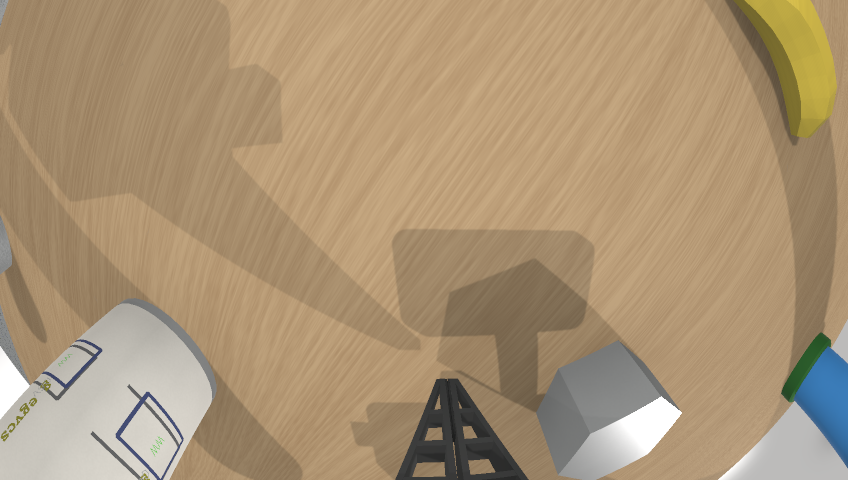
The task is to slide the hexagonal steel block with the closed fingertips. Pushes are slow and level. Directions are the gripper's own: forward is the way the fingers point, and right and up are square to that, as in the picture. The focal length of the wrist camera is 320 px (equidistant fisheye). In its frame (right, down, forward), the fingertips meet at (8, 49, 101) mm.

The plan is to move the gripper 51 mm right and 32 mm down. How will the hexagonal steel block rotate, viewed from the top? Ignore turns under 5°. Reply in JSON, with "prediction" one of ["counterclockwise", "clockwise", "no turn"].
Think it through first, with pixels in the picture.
The push goes from (446, 383) to (560, 422).
In the picture, it goes mostly right.
The center of mass is at (607, 415). Projected to the push's height, it's at (600, 402).
The push's line passes below the center of mass.
Pushing right, below the center of mass, turns it counterclockwise.
Answer: {"prediction": "counterclockwise"}
